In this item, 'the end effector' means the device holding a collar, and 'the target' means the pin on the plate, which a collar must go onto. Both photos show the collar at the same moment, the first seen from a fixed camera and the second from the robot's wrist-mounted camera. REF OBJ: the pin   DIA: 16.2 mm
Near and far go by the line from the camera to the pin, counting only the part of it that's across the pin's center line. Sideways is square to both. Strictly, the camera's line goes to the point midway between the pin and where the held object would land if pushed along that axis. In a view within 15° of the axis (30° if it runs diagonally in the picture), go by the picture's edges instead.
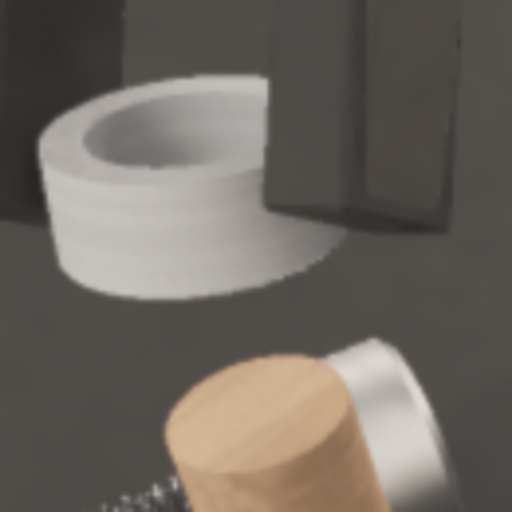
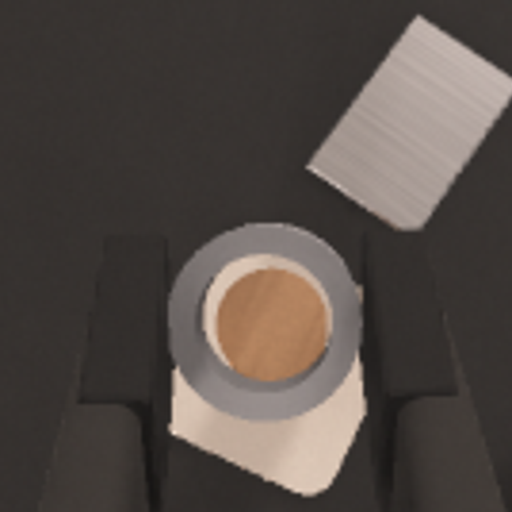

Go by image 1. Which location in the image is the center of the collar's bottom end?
(205, 241)

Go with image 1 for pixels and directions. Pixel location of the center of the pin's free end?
(258, 413)

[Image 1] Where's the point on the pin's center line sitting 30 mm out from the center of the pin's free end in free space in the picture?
(159, 139)

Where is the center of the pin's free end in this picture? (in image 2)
(271, 324)

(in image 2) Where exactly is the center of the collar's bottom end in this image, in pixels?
(268, 315)

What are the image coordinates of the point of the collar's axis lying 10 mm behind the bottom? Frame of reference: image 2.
(264, 324)

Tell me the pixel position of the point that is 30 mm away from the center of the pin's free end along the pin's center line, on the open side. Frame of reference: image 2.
(264, 290)

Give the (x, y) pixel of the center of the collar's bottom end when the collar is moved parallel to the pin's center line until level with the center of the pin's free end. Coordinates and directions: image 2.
(272, 333)

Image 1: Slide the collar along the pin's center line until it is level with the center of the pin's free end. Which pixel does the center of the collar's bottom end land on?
(263, 403)

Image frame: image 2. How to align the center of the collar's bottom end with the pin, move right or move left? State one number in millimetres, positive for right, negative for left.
-0.1

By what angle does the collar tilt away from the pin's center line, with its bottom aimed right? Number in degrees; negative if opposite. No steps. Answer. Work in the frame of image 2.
1

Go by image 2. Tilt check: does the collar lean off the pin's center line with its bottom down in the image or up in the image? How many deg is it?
14° up

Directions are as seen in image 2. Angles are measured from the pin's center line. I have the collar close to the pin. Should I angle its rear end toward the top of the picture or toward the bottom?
Top

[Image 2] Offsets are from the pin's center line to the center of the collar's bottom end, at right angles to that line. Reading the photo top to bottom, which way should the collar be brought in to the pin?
Toward the top

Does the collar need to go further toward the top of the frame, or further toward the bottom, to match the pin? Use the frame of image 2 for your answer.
Further toward the top

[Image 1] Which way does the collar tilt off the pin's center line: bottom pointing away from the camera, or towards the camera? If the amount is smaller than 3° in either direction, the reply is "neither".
towards
